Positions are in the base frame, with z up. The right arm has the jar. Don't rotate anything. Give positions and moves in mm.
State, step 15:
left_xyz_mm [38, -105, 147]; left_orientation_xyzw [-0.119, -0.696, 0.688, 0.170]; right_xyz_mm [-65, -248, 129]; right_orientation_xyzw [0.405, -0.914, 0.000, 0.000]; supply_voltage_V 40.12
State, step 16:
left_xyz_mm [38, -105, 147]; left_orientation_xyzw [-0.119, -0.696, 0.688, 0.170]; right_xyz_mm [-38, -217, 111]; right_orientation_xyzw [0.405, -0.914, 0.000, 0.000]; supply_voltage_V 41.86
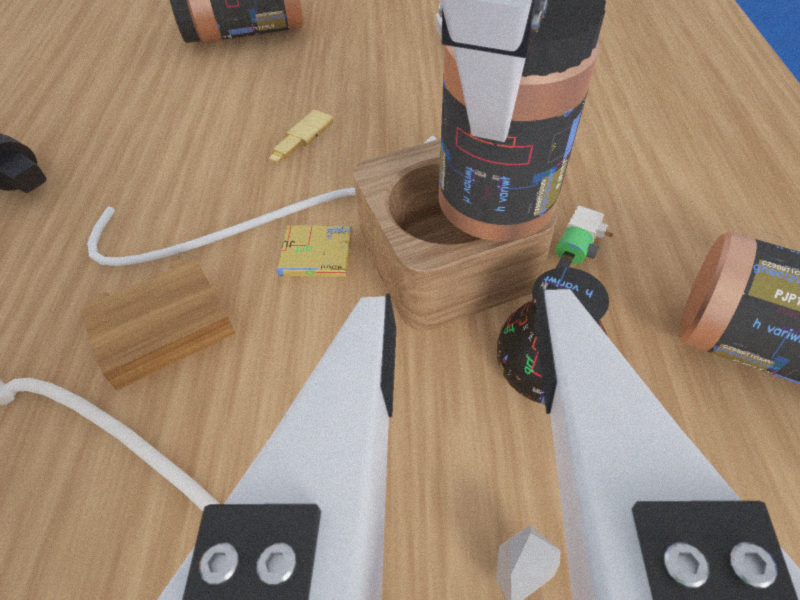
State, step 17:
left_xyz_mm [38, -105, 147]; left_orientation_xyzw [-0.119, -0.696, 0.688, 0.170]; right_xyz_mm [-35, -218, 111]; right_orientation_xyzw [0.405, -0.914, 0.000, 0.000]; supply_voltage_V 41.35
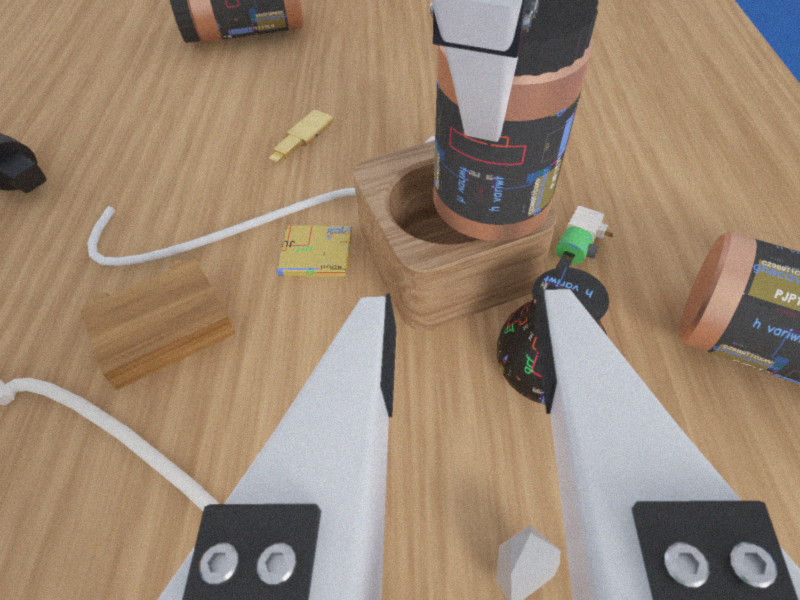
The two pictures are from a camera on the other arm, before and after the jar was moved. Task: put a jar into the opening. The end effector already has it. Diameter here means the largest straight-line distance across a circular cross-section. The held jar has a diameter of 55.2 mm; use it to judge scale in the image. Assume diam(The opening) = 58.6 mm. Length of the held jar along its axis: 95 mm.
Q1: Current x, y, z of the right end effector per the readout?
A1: [-35, -218, 111]
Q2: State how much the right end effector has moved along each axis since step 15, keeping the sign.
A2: [30, 30, -18]
